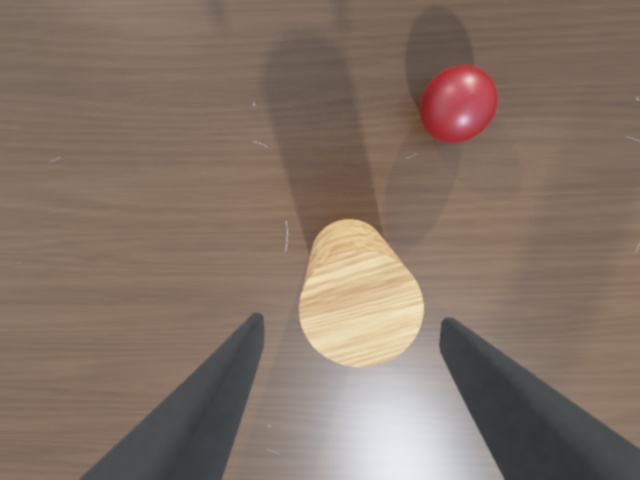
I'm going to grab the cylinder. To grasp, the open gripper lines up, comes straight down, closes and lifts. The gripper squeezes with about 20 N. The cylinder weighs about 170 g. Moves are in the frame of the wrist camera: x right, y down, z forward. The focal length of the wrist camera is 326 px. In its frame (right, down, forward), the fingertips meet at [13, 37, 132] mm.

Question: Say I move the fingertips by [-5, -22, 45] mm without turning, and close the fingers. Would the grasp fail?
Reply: Yes.

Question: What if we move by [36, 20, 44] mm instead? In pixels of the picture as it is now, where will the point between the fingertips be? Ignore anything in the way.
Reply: [409, 345]

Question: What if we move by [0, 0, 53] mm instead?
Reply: [342, 305]
